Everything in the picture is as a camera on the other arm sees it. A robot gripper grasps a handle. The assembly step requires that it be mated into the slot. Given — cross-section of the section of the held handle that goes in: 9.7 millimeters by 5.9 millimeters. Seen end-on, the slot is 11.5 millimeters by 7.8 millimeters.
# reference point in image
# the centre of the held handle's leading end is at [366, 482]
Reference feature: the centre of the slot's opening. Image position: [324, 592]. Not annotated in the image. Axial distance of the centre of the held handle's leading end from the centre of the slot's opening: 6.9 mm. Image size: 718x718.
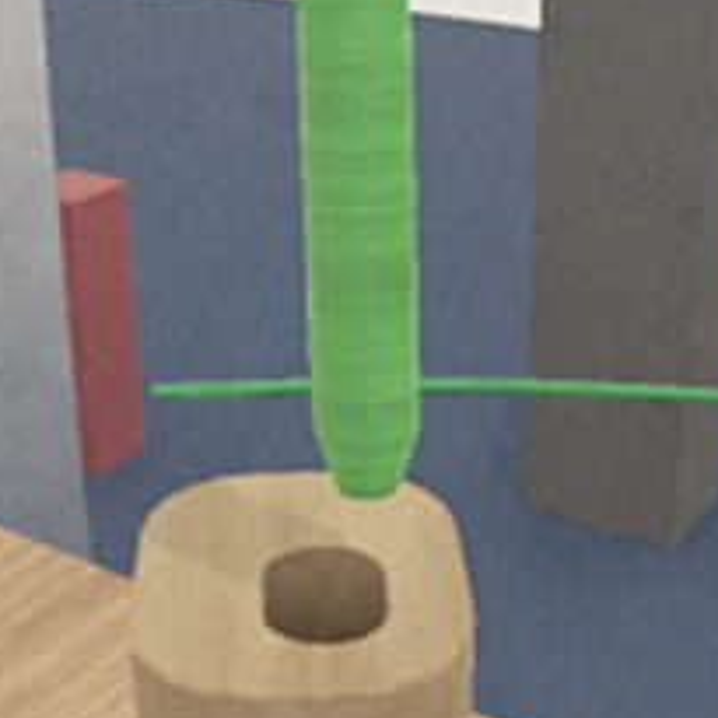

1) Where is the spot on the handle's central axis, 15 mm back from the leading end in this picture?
[359, 234]
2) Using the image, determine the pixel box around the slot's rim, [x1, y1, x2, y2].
[260, 545, 390, 645]
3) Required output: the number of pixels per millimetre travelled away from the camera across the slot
8.7
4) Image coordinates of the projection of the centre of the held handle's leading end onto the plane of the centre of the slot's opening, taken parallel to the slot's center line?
[366, 581]
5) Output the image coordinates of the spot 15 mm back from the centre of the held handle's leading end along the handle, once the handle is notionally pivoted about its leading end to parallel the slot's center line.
[365, 242]
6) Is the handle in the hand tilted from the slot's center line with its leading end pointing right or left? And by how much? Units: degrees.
1 degree right
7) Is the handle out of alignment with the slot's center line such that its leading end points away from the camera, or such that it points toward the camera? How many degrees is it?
6 degrees toward
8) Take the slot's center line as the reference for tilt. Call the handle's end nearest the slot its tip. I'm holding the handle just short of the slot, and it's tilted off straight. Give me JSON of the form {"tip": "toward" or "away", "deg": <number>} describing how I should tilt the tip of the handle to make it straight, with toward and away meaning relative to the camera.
{"tip": "away", "deg": 6}
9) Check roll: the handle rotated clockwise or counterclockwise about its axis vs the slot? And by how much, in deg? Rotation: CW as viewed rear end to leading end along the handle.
1 degree counterclockwise
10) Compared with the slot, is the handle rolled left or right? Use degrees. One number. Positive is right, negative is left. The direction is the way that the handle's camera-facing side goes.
1
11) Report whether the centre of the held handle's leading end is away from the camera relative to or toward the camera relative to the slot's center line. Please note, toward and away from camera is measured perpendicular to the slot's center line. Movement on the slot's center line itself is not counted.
away
